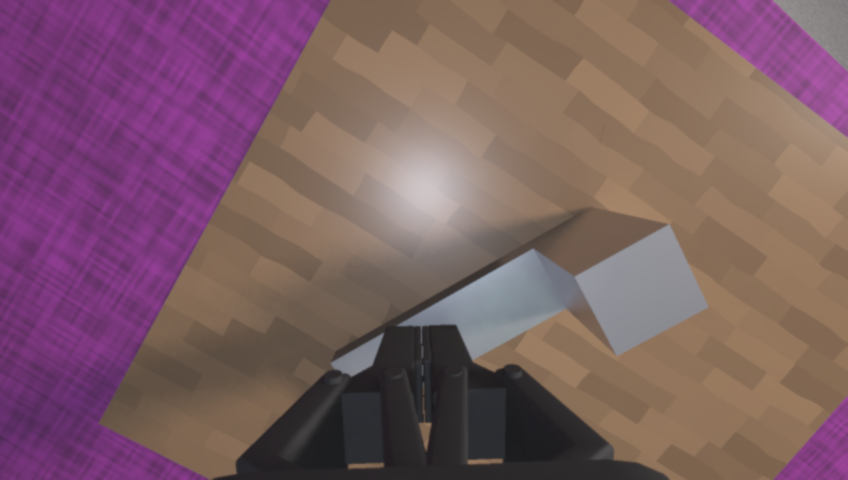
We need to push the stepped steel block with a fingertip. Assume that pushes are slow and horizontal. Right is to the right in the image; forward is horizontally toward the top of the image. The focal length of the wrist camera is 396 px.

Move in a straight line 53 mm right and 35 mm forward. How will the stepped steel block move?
It slides, and turns clockwise by about 15° (seen from above).

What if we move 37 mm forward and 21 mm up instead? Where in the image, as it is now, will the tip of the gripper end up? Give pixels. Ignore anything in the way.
[423, 263]

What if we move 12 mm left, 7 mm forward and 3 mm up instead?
[387, 337]
